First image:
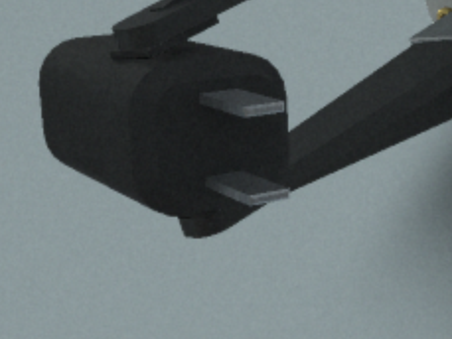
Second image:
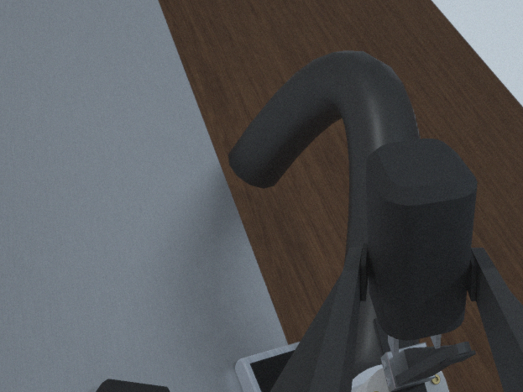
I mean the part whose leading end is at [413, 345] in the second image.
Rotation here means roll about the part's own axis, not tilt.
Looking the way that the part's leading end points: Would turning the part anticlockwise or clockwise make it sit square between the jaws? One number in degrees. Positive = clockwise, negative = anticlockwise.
+15
